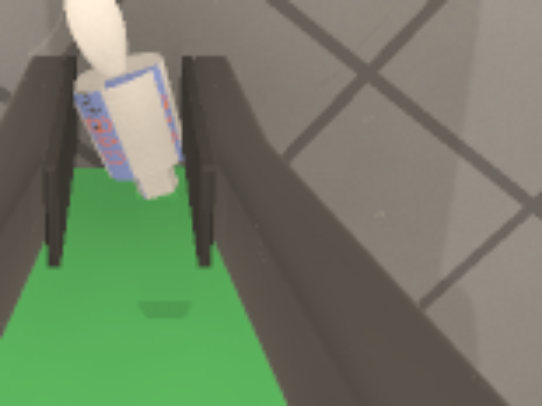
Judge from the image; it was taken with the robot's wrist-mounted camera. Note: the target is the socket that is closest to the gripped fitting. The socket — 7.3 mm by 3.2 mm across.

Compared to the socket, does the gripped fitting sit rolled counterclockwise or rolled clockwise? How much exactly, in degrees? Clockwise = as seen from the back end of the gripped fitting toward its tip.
Unclear from this view: somewhere between 31 degrees clockwise and 7 degrees counterclockwise. A closer look or another angle would help.

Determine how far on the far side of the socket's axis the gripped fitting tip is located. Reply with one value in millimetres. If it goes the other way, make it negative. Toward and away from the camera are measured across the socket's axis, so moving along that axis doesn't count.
-1

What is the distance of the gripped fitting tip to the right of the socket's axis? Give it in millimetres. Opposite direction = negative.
0

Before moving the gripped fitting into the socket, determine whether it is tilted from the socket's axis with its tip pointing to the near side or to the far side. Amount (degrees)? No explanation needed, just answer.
far side, 1 degree

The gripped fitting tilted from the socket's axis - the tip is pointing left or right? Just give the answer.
right

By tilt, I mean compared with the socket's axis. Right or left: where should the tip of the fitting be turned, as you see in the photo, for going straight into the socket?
left

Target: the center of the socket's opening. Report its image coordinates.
(158, 198)

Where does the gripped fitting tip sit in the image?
(159, 191)

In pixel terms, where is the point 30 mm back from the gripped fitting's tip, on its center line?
(98, 28)

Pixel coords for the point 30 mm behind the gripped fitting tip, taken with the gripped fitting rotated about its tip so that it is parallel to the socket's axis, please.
(160, 17)

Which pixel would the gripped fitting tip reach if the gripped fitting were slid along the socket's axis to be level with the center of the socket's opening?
(159, 202)

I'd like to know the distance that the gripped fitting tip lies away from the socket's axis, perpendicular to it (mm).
1 mm
